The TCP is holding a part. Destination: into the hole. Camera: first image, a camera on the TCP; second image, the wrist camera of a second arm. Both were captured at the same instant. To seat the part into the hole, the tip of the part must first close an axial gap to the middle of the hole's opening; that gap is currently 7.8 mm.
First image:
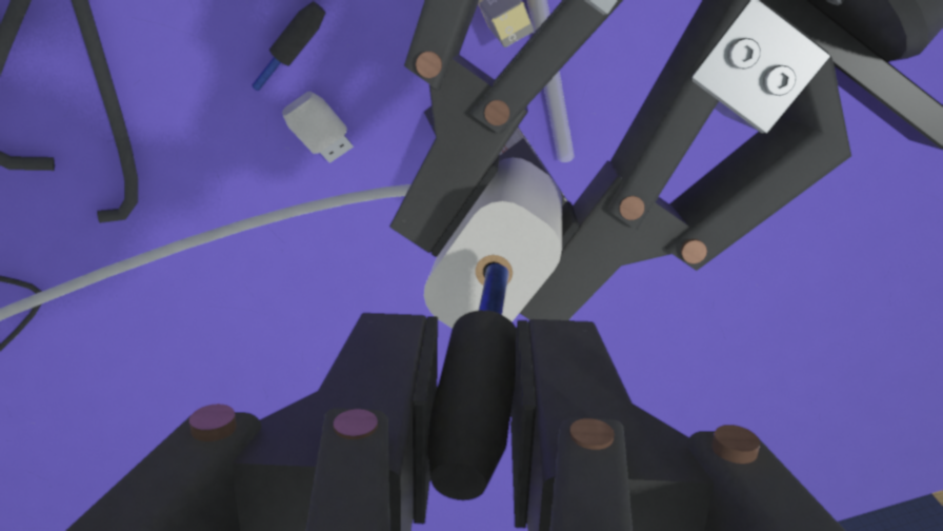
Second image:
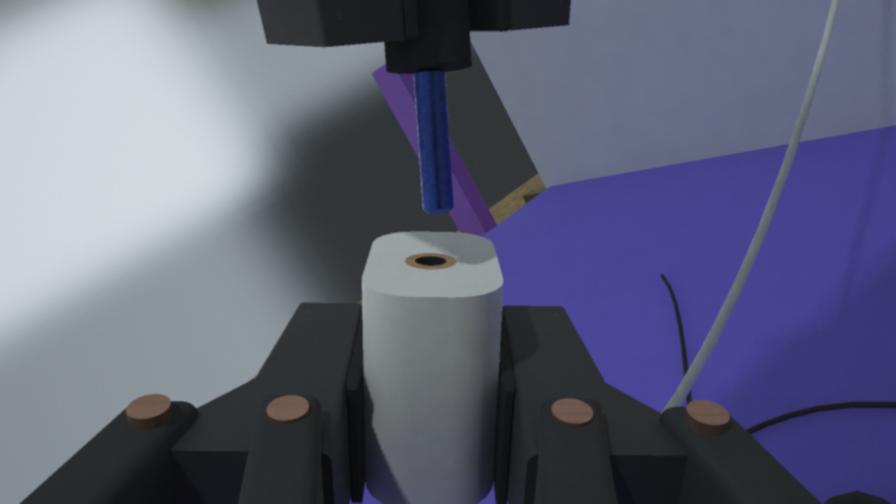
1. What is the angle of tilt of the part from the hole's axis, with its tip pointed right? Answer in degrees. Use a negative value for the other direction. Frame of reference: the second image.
5
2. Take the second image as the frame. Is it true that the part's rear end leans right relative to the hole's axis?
no
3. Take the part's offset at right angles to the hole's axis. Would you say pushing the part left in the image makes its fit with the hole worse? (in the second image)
No
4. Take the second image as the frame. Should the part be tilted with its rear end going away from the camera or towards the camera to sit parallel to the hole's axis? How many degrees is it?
towards, 9°
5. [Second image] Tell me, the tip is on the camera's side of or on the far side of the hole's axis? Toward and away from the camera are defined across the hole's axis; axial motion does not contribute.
camera's side
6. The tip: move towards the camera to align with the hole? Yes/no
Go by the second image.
no
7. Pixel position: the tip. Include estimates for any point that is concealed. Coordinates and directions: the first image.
[497, 271]
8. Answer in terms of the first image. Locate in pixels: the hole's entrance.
[494, 272]
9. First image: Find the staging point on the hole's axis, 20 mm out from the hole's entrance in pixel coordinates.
[483, 322]
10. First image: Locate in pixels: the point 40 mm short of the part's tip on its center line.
[464, 447]
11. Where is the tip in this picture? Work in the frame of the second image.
[438, 212]
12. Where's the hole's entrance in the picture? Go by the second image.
[430, 261]
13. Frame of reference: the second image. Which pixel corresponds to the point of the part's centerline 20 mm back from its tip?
[427, 51]
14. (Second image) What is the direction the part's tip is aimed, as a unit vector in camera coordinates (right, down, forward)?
[0.07, 0.99, 0.14]
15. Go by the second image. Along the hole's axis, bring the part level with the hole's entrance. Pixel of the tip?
[437, 270]
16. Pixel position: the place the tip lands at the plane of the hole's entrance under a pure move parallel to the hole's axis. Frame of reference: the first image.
[501, 254]
